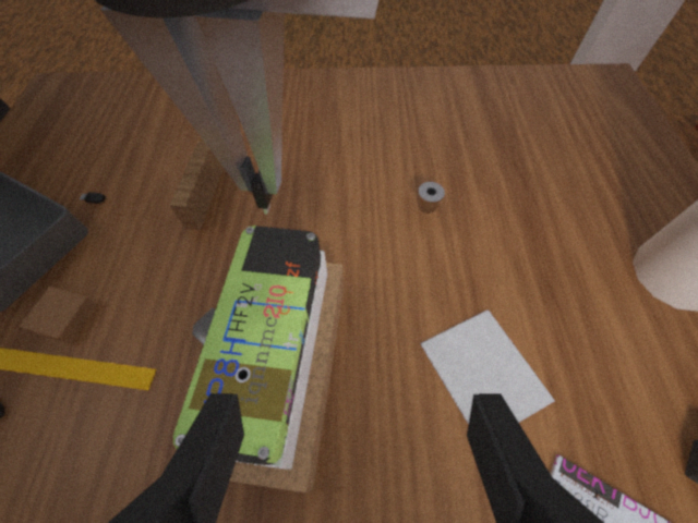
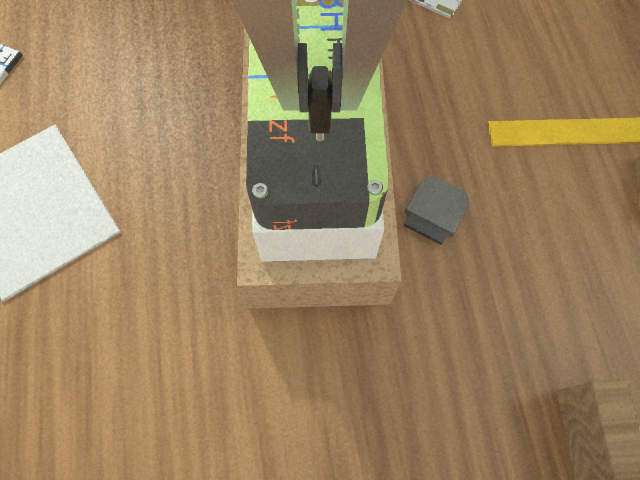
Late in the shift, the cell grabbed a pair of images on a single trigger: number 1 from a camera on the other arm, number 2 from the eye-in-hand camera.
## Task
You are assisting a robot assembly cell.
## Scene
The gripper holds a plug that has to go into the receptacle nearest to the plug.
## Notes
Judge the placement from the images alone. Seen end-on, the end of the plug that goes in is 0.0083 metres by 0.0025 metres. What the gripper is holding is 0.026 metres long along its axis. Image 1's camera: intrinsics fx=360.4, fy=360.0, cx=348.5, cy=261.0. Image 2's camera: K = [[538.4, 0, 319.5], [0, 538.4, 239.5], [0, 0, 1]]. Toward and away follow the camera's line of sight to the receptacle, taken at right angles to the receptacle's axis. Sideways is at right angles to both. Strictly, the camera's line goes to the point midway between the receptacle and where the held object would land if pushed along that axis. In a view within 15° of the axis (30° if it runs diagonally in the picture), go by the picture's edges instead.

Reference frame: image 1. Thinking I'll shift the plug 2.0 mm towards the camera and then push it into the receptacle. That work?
Yes. It's already straight, so go ahead.
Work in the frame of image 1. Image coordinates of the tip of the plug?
(267, 208)
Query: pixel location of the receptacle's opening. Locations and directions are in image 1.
(279, 241)
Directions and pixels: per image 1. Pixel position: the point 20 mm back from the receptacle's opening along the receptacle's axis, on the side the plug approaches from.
(273, 224)
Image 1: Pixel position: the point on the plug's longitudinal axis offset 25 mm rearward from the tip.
(258, 179)
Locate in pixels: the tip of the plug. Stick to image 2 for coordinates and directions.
(319, 130)
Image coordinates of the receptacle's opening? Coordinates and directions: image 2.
(316, 175)
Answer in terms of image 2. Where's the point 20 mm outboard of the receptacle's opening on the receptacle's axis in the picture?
(315, 148)
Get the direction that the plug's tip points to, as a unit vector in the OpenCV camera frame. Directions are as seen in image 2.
[0.00, 0.36, 0.93]
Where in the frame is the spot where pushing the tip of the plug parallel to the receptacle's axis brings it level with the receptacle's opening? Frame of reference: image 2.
(319, 179)
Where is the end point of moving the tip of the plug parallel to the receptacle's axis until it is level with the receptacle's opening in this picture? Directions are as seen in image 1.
(277, 239)
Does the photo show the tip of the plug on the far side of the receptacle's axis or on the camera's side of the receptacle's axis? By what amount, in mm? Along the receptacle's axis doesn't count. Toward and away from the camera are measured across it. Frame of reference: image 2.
camera's side, 1.5 mm
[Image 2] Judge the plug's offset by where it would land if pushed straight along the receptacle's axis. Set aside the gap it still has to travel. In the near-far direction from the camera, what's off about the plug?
It's too near the camera.
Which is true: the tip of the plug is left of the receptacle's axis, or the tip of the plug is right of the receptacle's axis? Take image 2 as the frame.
right
